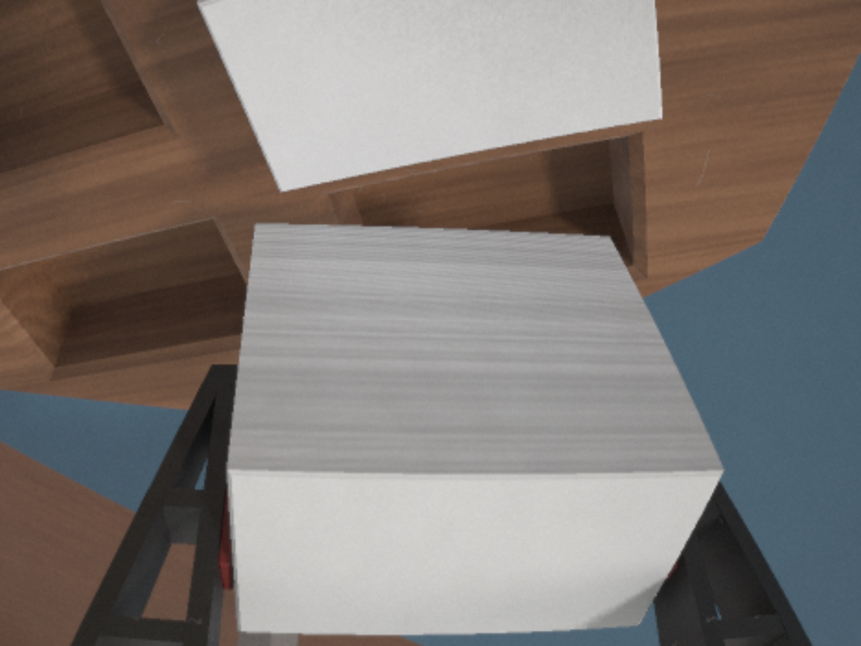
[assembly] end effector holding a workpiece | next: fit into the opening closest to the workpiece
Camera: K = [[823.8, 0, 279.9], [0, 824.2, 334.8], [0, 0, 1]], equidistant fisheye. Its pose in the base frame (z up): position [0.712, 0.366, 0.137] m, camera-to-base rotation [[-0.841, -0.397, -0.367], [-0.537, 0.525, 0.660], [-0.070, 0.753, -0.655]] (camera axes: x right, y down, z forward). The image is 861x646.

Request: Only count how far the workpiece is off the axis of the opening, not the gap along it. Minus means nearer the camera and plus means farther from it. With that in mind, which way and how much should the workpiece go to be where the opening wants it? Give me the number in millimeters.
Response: +10 mm
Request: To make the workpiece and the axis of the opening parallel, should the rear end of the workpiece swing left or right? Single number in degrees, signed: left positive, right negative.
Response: +4.5
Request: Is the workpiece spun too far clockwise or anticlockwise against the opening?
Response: clockwise
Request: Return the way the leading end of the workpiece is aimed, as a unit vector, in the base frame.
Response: [-0.07, 0.18, -0.98]
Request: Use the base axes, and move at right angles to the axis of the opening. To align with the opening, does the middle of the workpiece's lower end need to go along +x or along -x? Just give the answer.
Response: -x
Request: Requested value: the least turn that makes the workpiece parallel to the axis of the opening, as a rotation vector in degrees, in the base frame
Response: [-10, -4, 0]
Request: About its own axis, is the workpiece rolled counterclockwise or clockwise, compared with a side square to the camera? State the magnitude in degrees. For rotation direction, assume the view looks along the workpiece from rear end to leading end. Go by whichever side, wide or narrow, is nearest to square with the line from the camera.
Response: 14.5° clockwise
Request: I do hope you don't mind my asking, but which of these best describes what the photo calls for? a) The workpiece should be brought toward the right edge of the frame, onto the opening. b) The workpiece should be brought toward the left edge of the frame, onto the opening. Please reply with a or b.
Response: a
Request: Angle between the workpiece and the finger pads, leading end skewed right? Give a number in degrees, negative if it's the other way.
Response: -1.0
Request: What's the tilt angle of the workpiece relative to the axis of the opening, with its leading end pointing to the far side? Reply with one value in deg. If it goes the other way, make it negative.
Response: +10.1
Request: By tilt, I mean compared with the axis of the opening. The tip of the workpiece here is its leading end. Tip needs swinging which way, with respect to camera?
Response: Toward the camera.
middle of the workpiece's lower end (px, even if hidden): (427, 310)
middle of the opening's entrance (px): (492, 238)
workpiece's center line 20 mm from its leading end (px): (444, 409)
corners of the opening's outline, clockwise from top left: (327, 201), (631, 143), (636, 273), (372, 319)
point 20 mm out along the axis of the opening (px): (506, 327)
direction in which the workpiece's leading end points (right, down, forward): [0.04, -0.62, 0.79]
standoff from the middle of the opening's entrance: 24 mm
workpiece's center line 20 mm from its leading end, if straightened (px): (434, 429)
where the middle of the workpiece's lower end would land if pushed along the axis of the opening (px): (418, 199)
